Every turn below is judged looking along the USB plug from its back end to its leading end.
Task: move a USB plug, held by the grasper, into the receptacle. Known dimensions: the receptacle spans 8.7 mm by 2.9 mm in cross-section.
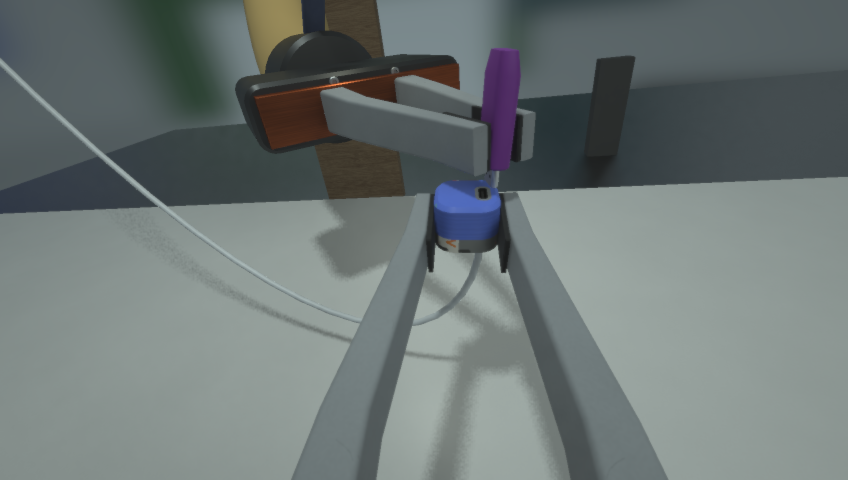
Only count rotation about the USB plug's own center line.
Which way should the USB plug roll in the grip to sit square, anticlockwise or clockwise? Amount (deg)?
21 deg anticlockwise
